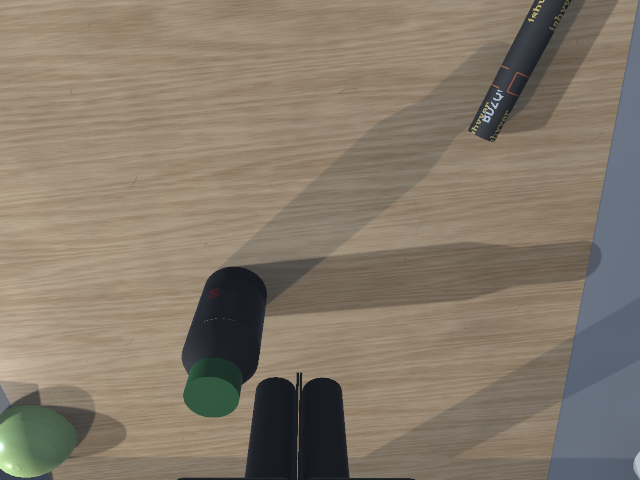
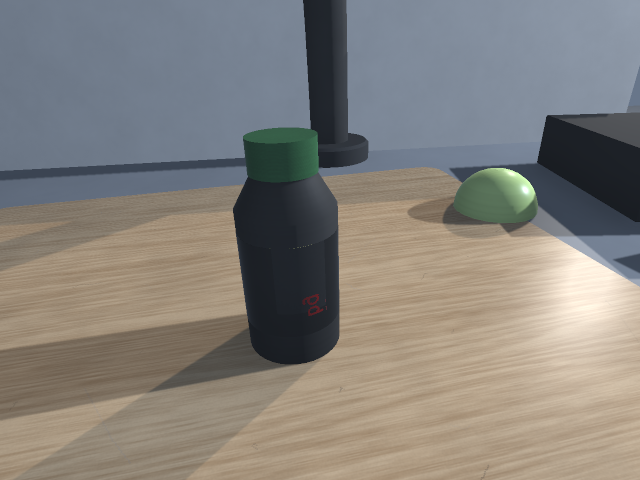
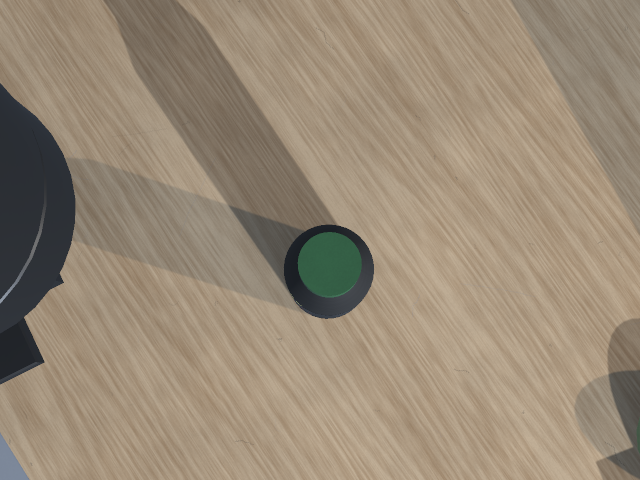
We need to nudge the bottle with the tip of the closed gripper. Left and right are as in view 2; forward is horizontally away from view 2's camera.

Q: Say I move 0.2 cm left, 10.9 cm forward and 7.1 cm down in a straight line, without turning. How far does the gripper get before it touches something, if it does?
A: All the way
